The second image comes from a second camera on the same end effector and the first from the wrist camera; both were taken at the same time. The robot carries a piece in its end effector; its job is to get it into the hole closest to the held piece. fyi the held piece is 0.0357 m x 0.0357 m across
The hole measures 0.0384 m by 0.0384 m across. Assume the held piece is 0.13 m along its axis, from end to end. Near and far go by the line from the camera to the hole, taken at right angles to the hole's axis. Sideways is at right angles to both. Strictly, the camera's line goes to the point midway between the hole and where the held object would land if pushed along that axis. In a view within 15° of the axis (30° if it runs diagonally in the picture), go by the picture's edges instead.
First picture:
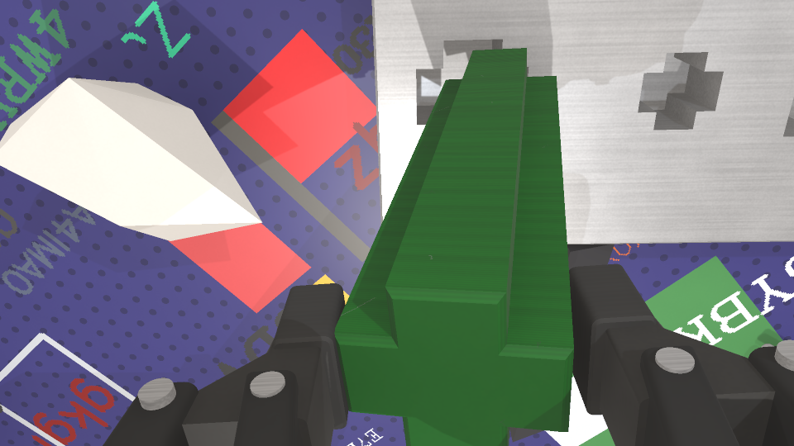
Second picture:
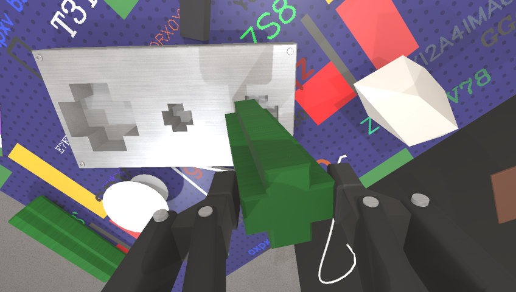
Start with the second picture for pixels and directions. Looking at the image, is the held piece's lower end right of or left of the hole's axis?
left

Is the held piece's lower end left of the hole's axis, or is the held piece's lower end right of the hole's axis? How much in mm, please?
left, 8.8 mm

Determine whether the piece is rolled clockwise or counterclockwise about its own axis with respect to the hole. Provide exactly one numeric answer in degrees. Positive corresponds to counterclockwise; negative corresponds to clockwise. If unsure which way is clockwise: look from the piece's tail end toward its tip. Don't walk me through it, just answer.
4

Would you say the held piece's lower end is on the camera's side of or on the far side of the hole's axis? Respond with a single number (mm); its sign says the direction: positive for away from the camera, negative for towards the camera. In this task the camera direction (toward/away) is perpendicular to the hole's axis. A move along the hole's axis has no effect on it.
1.6

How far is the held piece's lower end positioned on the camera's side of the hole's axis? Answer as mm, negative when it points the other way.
-1.6

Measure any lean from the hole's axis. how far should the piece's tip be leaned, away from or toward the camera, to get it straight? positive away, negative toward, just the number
-6°

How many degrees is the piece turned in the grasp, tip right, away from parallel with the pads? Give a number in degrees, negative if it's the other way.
-11

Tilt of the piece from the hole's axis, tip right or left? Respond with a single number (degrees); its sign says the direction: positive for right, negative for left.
-10

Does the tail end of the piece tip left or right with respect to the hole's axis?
right
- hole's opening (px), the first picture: (471, 96)
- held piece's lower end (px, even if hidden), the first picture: (500, 101)
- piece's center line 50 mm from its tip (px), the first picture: (489, 164)
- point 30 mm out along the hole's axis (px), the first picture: (480, 121)
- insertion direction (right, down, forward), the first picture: [0.02, -0.44, 0.90]
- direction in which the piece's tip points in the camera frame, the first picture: [0.20, -0.51, 0.84]
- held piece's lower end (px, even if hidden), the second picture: (246, 120)
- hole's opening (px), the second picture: (256, 116)
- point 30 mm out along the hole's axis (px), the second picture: (256, 129)
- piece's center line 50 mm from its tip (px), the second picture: (255, 139)
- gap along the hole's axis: 8.5 mm
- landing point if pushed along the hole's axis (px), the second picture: (247, 117)
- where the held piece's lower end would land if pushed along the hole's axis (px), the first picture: (497, 95)
